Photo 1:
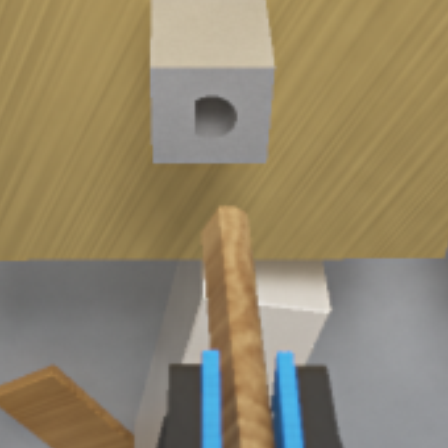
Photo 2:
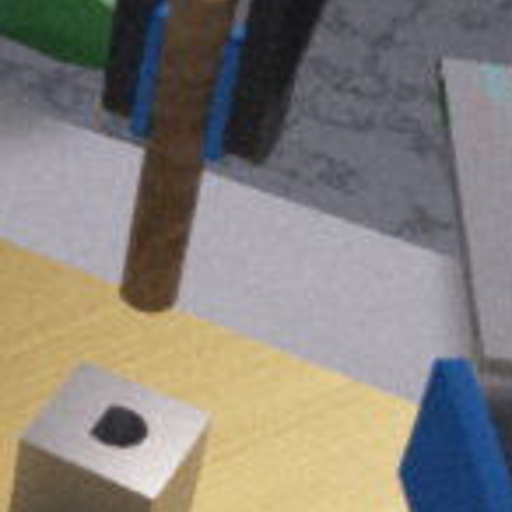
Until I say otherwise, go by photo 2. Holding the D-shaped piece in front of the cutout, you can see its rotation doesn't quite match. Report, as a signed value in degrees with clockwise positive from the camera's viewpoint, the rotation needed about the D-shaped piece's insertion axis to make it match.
-23 degrees
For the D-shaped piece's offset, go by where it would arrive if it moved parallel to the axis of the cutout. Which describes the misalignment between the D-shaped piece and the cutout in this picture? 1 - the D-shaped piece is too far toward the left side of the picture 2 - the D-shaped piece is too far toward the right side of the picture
2
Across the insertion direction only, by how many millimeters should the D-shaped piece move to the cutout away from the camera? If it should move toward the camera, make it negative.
+1.3 mm
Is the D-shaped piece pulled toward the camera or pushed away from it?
pulled
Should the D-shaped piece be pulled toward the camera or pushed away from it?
pushed
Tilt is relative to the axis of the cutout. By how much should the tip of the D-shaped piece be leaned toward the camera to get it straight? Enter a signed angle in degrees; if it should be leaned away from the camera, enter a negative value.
7°
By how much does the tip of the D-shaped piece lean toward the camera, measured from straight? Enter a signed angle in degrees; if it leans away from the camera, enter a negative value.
-7°
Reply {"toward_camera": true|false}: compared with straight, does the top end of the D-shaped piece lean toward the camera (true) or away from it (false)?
{"toward_camera": true}
